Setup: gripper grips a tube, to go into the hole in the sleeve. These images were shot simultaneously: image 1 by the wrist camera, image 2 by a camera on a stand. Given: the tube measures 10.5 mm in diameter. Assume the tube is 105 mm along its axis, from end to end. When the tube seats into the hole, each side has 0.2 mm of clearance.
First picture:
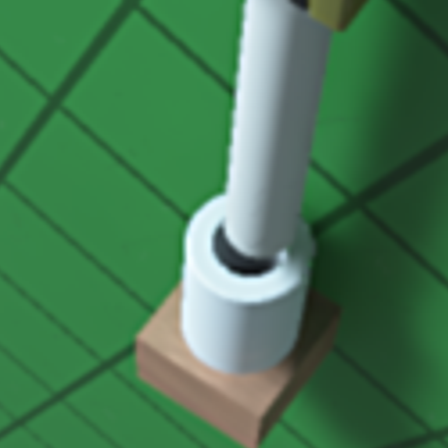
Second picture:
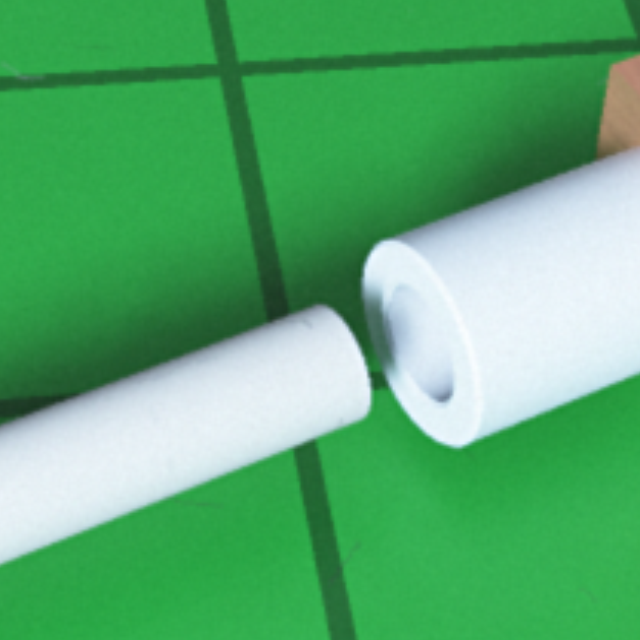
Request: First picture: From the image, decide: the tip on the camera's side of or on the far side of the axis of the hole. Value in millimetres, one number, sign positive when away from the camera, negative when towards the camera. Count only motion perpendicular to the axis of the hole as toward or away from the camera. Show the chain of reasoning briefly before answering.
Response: The first picture: tip at (261, 225), hole at (250, 244)
The second picture: tip at (338, 362), hole at (417, 345)
Let g be the gap along the axis, d the offset away from the first picture's camera, and s the offset to the right in the first picture
s ≈ 1.2 mm
In the first picture it looks 2.9 mm out along the axis: 0.48 g + 0.88 d = 2.9
In the second picture it looks 6.9 mm out along the axis: 0.91 g + 0.17 d + 0.38 s = 6.9
Solving: g = 7.2 mm, d = -0.6 mm
Final answer: -0.6

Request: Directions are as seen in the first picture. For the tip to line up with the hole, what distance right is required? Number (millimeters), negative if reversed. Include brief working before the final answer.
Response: Tip at (261, 225), hole at (250, 244)
Gap along the axis ≈ 7.2 mm
Pushed straight in, it lands at (257, 249)
Its miss has a component of 8.2 px right
Scale that way ≈ 6.72 px/mm
Offset = 8.2 / 6.72 = 1.2 mm
Final answer: -1.2
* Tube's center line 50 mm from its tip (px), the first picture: (289, 20)
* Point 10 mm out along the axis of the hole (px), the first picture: (254, 211)
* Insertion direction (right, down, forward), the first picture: [-0.13, 0.50, 0.86]
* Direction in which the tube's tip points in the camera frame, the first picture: [-0.13, 0.50, 0.86]
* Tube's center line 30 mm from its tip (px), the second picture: (24, 485)
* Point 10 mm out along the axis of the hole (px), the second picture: (318, 384)
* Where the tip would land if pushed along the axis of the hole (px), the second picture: (409, 334)
